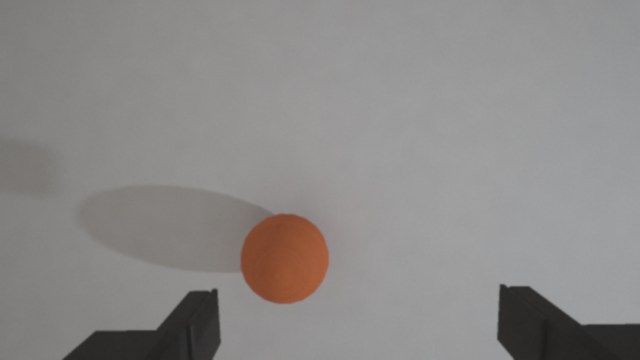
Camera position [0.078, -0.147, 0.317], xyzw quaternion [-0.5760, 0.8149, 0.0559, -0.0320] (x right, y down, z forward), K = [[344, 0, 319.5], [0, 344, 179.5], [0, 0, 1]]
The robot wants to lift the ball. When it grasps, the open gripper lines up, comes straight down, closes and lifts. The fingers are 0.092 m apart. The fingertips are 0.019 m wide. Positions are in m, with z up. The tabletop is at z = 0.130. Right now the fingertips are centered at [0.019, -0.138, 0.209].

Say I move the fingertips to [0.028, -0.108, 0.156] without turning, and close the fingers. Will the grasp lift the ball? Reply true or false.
true

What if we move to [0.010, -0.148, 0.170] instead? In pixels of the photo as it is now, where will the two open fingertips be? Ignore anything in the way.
[274, 282] and [481, 278]

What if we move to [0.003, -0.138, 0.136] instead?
[270, 273] and [438, 270]

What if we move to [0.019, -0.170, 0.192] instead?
[310, 266] and [556, 262]

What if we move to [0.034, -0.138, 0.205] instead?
[206, 269] and [479, 265]

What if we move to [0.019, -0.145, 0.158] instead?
[265, 255] and [457, 252]
